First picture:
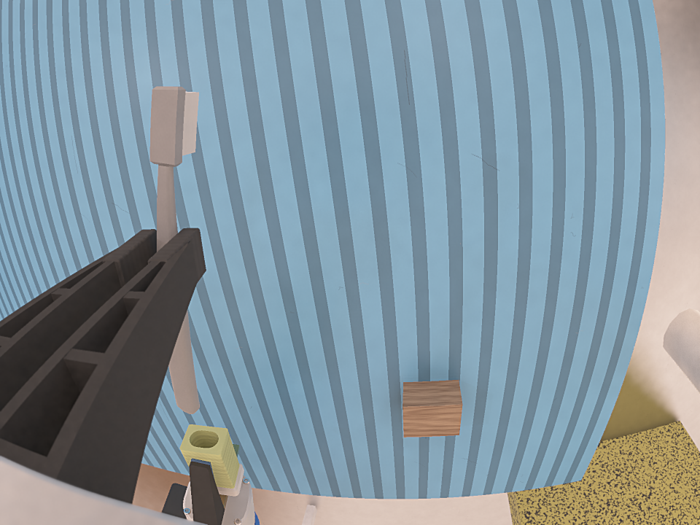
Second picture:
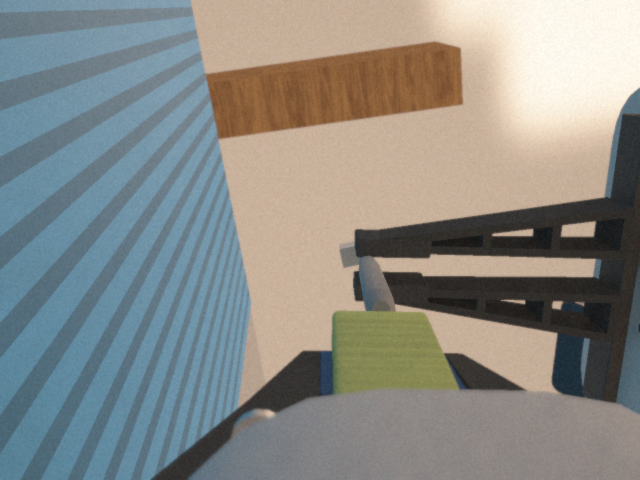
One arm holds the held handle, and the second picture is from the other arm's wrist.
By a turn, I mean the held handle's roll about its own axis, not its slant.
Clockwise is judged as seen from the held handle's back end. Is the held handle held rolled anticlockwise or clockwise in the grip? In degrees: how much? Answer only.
13.7 degrees clockwise
